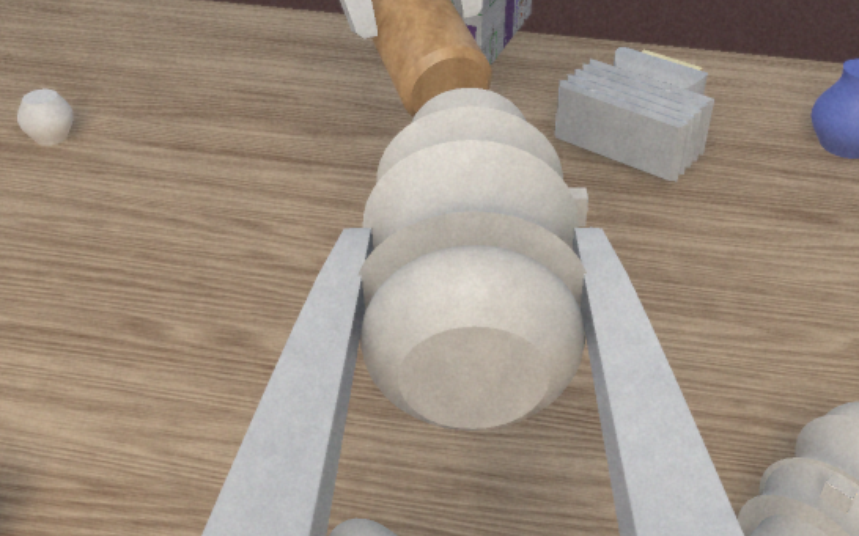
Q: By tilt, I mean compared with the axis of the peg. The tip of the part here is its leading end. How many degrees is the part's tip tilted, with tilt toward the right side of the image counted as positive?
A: 14°
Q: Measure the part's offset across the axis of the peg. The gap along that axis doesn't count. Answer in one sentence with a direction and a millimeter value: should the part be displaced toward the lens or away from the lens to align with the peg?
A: It should be displaced 2 mm toward the lens.
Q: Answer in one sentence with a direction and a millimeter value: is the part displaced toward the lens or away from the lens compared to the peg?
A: It is displaced 2 mm away from the lens.
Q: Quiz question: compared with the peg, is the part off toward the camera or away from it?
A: Away from it
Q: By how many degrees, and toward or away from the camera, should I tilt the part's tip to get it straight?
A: 15 degrees, toward the camera.
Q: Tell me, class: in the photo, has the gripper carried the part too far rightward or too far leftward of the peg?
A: It has carried it too far leftward.
